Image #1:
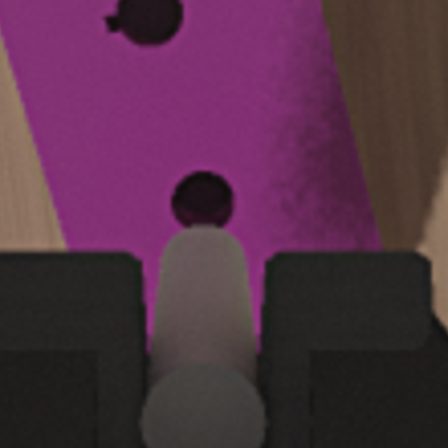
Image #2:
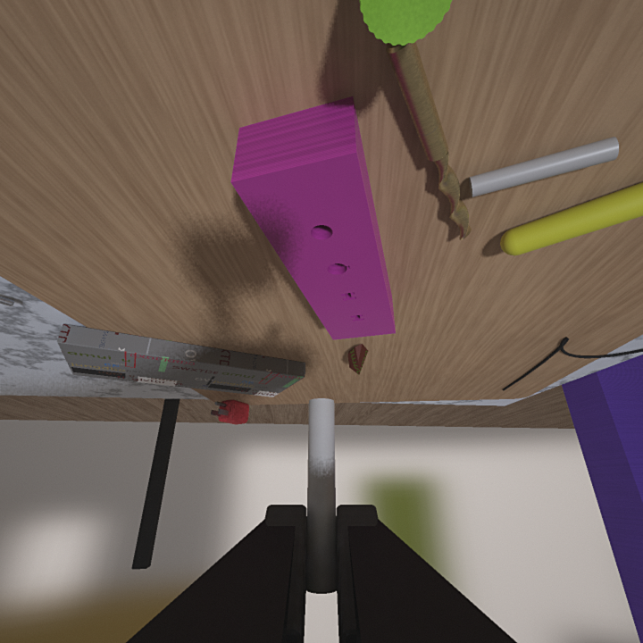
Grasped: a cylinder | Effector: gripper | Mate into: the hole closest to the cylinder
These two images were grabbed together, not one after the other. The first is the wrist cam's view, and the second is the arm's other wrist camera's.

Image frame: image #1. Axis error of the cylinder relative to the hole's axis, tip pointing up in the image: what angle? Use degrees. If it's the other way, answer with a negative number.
0
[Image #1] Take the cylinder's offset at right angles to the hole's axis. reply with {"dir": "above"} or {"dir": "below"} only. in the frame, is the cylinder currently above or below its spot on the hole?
{"dir": "above"}
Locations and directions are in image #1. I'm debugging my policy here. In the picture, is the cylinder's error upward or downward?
Upward
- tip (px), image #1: (203,267)
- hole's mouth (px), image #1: (203,202)
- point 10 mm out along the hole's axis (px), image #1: (203,216)
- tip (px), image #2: (321,401)
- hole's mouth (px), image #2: (321,232)
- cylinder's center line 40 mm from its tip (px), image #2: (321,564)
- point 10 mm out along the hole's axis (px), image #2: (321,255)
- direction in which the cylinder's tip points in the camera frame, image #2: [0.00, -0.90, 0.43]
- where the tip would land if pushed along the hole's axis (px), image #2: (321,240)
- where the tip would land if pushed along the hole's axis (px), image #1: (203,167)
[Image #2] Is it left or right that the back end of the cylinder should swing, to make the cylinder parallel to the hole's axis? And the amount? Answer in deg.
0°
